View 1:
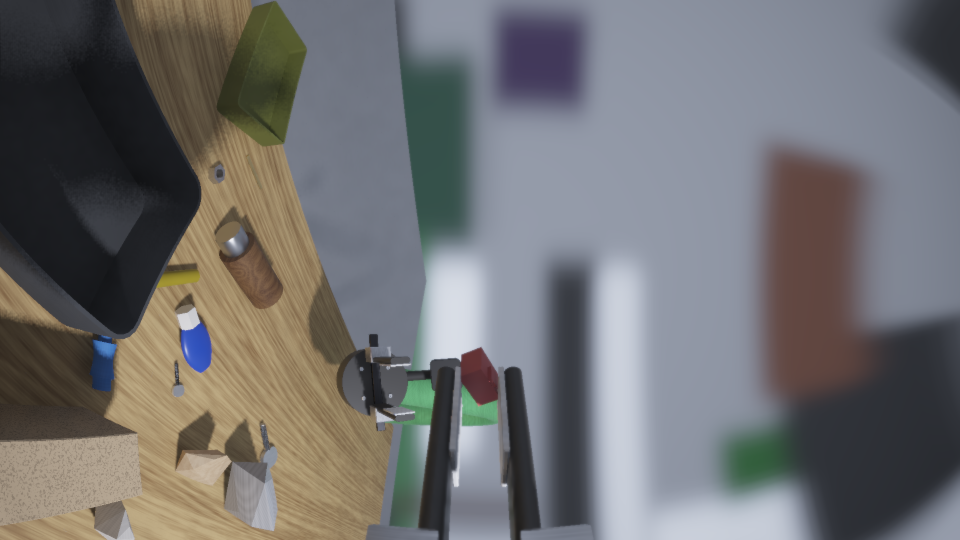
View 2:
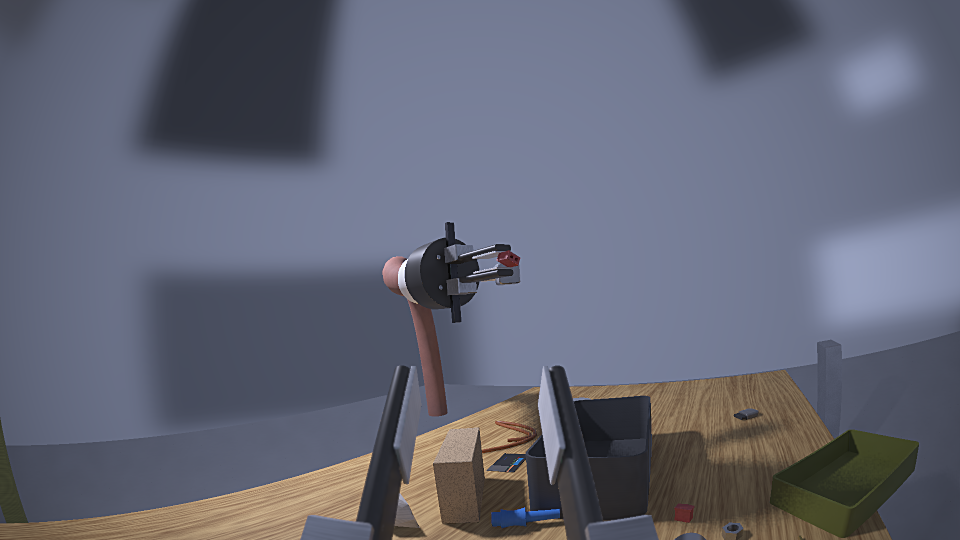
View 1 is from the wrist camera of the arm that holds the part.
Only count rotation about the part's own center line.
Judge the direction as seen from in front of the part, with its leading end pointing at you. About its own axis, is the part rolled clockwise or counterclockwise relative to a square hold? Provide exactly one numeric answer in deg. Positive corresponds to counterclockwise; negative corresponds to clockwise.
-26

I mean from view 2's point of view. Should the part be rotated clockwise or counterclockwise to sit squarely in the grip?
counterclockwise

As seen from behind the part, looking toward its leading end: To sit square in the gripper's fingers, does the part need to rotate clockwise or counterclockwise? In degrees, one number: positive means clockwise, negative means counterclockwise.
26
